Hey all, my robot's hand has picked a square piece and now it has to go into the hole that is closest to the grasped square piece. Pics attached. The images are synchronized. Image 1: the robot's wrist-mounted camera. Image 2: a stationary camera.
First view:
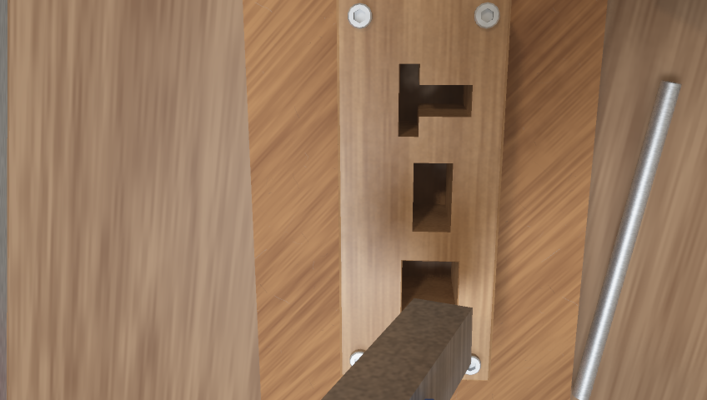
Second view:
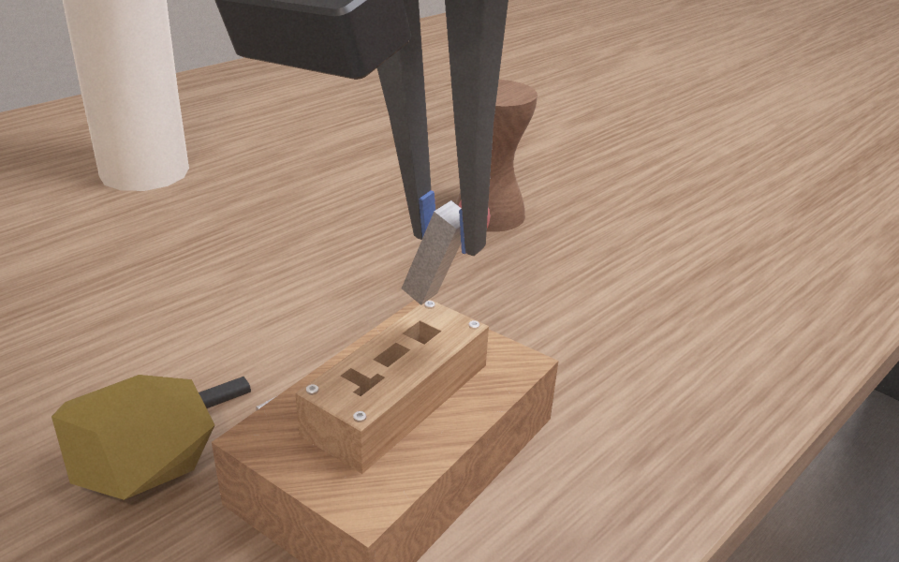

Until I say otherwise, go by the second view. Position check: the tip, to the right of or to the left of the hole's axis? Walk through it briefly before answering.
Tip at (419, 291), hole at (421, 332)
Gap along the axis ≈ 24.0 mm
Pushed straight in, it lands at (418, 330)
Its miss has a component of 3.4 px to the left
Scale that way ≈ 1.98 px/mm
Offset = 3.4 / 1.98 = 1.7 mm
Answer: left
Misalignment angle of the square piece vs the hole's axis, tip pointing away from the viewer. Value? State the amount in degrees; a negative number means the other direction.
12
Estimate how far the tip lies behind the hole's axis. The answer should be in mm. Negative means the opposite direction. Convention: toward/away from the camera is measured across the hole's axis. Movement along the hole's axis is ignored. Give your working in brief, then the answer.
The second view: tip at (419, 291), hole at (421, 332)
The first view: tip at (442, 330), hole at (429, 287)
Let g be the gap along the axis, d the offset away from the second view's camera, and s the offset to the right in the second view
s ≈ -1.7 mm
In the second view it looks 19.9 mm out along the axis: 0.8 g + 0.6 d = 19.9
In the first view it looks 2.0 mm across the axis (right is positive): 0.53 d - 0.85 s = 2.0
Solving: g = 24.1 mm, d = 1.0 mm
Answer: 1.0
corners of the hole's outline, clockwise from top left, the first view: (402, 260), (459, 262), (456, 314), (401, 312)
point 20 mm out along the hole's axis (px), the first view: (432, 322)
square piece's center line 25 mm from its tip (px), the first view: (400, 387)
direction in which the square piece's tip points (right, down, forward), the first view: [0.43, -0.25, 0.87]
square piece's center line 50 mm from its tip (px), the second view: (452, 217)
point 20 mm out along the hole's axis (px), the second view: (422, 299)
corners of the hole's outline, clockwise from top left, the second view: (402, 333), (419, 320), (441, 330), (424, 344)
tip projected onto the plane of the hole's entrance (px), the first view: (437, 287)
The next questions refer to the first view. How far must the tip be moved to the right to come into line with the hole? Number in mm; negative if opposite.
-2.0
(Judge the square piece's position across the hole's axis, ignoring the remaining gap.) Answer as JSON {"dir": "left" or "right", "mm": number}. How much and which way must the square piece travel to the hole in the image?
{"dir": "left", "mm": 2.0}
